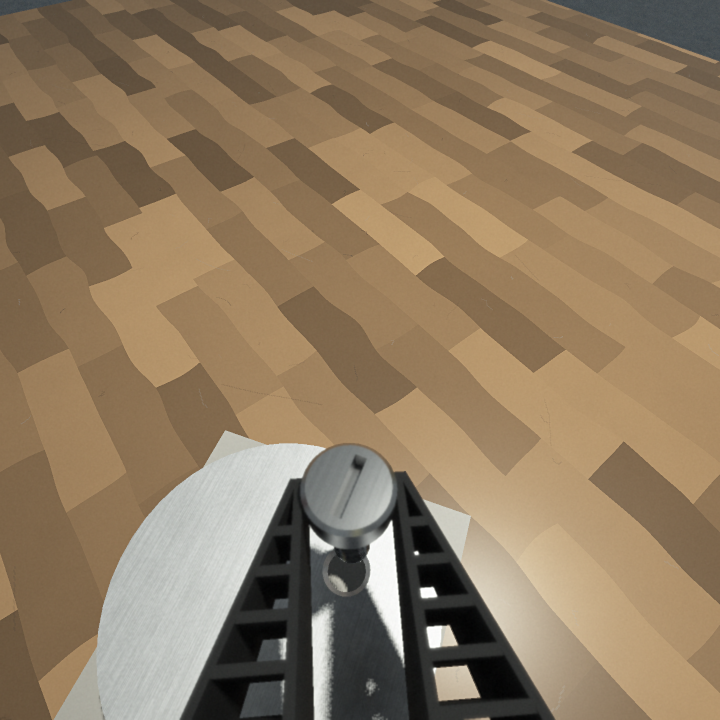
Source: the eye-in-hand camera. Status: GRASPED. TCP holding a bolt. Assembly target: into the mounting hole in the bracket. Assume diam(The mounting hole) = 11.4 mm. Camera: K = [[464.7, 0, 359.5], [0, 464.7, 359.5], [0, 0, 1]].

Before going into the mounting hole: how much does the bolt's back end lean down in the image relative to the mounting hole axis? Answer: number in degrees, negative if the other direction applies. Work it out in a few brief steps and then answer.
Bottom at (352, 544)
30 mm back along its center line: (350, 509)
If it were straight, that would be at (350, 509)
The difference has a component of 0.0 px up in the image
At about 4.56 px/mm, that's 0.0 / 4.56 = 0.0 mm
Its back end leans asin(0.0 / 30) = 0° that way
=> 0

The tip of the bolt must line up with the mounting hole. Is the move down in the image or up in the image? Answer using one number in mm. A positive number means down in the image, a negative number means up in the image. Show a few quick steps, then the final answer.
Bottom at (352, 544), mounting hole at (346, 569)
Gap along the axis ≈ 15.6 mm
Pushed straight in, it lands at (352, 558)
Its miss has a component of 11.3 px up in the image
Scale that way ≈ 3.6 px/mm
Offset = 11.3 / 3.6 = 3.1 mm
=> +3.1

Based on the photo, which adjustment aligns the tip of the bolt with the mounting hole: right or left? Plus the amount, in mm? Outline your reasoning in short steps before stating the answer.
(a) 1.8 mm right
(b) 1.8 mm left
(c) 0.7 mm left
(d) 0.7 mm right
Bottom at (352, 544), mounting hole at (346, 569)
Gap along the axis ≈ 15.6 mm
Pushed straight in, it lands at (352, 558)
Its miss has a component of 6.0 px right
Scale that way ≈ 3.37 px/mm
Offset = 6.0 / 3.37 = 1.8 mm
=> b

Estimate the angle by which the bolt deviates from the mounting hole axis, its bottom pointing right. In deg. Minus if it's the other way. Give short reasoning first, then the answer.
Bottom at (352, 544)
30 mm back along its center line: (350, 509)
If it were straight, that would be at (350, 509)
The difference has a component of 0.0 px right
At about 4.57 px/mm, that's 0.0 / 4.57 = 0.0 mm
Its back end leans asin(0.0 / 30) = 0° that way
=> 0
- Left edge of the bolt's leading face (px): (334, 544)
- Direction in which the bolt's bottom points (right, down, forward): [0.00, 0.58, 0.81]
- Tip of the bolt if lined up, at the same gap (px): (345, 557)
